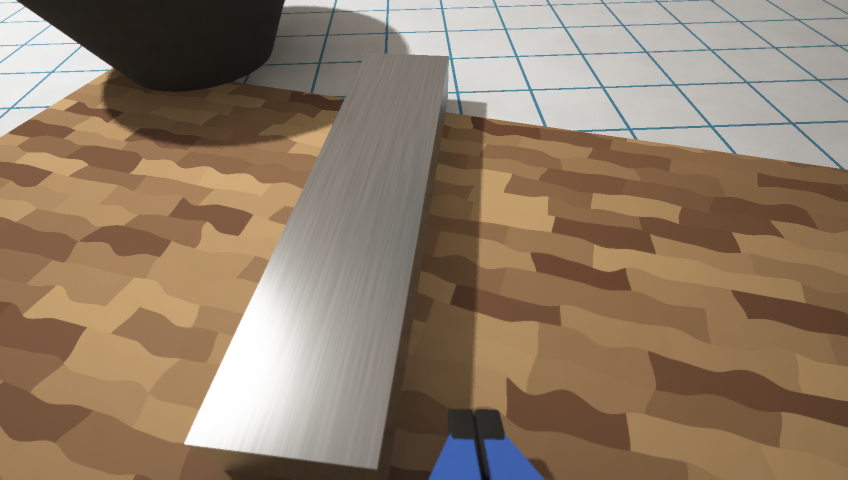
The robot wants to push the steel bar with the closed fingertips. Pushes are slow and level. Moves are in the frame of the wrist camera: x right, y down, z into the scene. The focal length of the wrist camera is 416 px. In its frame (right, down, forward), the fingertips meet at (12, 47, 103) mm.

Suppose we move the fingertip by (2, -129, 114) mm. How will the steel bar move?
It slides along with almost no turn.
